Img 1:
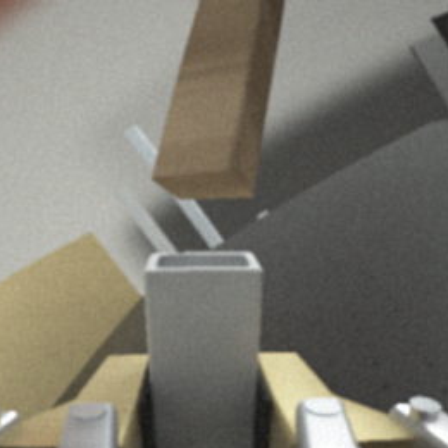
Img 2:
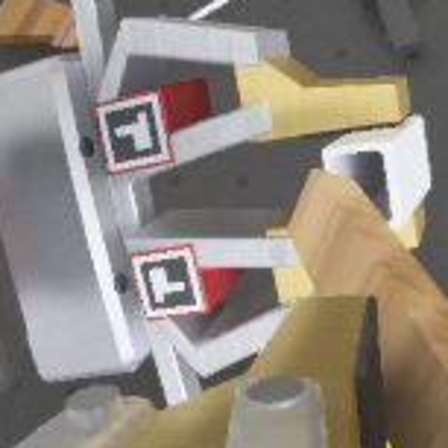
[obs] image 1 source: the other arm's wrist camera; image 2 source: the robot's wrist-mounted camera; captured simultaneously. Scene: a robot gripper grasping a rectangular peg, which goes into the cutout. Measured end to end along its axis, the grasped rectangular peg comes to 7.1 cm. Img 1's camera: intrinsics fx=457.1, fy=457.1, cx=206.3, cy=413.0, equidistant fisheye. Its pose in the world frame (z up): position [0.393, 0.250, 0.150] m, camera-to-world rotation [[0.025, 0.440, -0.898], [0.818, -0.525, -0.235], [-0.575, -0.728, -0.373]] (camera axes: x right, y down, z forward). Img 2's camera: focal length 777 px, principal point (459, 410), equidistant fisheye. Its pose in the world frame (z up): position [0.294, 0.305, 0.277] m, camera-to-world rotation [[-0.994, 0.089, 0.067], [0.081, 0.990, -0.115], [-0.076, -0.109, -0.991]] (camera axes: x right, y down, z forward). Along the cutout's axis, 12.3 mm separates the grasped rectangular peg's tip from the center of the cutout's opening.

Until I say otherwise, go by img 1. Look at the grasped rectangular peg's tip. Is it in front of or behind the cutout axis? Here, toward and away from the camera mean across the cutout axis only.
in front
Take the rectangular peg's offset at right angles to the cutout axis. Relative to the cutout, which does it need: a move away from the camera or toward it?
away
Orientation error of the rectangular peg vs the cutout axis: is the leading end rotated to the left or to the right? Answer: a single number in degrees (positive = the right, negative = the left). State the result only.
-10.3
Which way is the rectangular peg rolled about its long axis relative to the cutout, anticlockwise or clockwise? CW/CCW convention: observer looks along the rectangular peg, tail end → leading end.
clockwise
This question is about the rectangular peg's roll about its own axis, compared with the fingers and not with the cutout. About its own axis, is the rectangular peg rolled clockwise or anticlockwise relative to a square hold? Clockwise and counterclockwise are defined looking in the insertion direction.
clockwise
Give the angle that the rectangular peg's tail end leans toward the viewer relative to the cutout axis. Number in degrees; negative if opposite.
-26.8
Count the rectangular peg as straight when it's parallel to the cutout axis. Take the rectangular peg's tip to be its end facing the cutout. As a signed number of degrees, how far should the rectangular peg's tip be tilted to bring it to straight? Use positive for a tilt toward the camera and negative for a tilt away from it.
-26.8°
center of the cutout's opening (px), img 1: (202, 260)
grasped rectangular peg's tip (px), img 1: (202, 186)
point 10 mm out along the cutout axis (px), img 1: (202, 199)
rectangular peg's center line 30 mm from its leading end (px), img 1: (233, 40)
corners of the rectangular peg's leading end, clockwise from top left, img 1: (148, 178), (228, 170), (254, 197), (180, 200)
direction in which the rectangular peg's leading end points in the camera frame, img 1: [-0.17, 0.98, 0.08]
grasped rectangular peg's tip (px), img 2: (321, 207)
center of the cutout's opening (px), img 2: (361, 189)
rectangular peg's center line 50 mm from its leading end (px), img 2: (407, 347)
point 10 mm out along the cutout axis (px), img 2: (349, 201)
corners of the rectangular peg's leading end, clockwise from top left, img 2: (312, 166), (357, 181), (329, 245), (285, 233)
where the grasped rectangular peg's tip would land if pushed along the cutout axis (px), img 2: (338, 191)
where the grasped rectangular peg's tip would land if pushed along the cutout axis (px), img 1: (202, 266)
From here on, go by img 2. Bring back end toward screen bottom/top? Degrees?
Toward screen top, 7.8°
